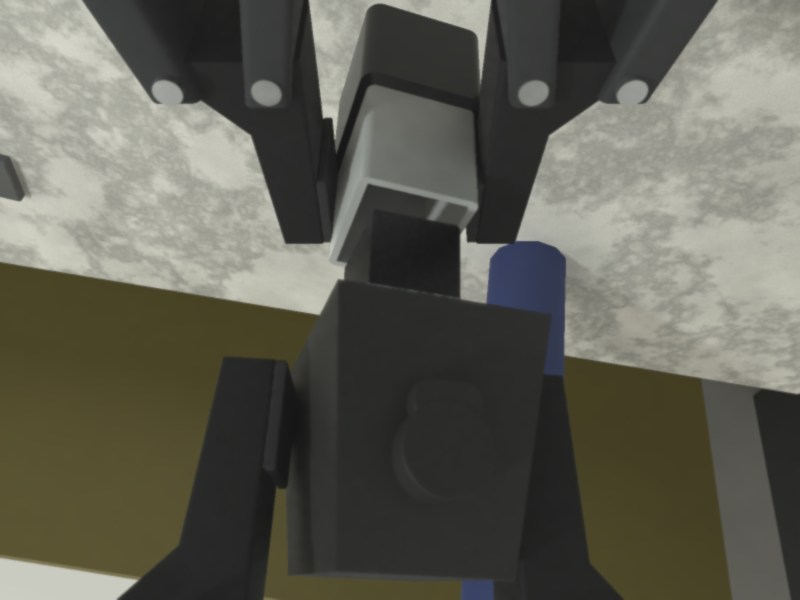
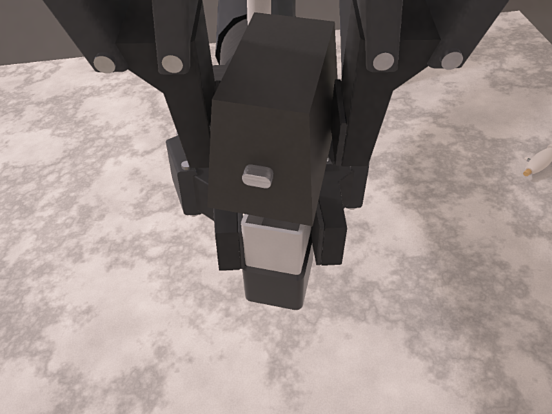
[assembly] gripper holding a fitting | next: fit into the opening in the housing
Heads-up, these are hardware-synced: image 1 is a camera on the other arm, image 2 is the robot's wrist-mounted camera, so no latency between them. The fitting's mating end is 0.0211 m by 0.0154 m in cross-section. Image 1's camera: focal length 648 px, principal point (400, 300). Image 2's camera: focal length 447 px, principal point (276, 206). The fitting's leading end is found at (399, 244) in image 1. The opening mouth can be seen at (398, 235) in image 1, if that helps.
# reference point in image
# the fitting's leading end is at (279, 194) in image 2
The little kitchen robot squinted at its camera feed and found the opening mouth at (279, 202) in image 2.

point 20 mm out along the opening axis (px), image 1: (395, 330)
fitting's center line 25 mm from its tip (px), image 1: (393, 376)
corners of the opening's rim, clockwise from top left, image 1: (367, 183), (469, 207), (424, 278), (336, 261)
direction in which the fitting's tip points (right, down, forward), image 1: [0.04, -0.91, 0.41]
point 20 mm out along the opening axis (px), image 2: (278, 158)
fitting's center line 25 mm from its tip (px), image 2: (279, 144)
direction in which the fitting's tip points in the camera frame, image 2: [0.01, 0.60, 0.80]
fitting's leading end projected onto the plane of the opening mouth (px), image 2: (279, 200)
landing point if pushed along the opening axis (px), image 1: (399, 232)
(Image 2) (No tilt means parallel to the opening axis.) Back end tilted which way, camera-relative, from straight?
Toward the camera.
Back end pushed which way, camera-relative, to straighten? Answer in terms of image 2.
Away from the camera.
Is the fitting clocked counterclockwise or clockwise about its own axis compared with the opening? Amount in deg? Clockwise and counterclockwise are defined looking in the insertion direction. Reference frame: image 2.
0°
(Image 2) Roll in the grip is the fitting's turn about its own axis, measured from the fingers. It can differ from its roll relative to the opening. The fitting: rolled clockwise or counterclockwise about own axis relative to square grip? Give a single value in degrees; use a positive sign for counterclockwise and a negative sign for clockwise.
-13
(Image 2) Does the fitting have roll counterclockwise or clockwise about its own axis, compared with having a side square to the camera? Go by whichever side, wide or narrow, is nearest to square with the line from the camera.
clockwise
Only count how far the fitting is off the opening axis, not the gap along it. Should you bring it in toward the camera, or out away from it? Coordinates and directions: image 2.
In toward the camera
